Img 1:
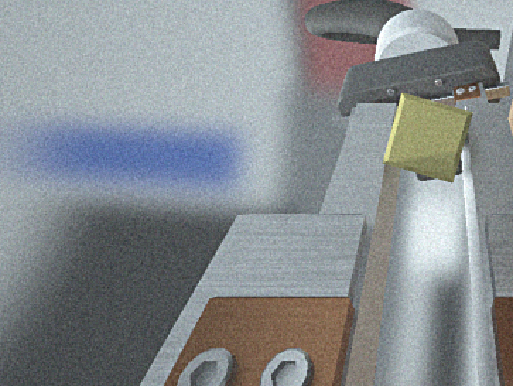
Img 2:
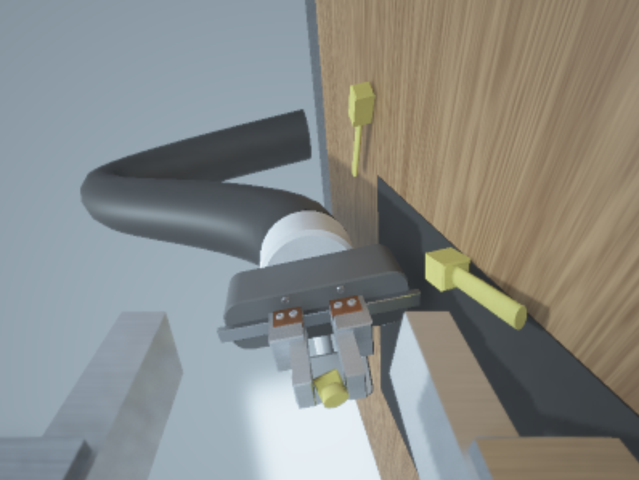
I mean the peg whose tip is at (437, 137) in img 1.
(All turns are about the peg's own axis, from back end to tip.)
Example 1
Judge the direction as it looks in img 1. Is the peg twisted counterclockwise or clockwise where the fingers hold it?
clockwise
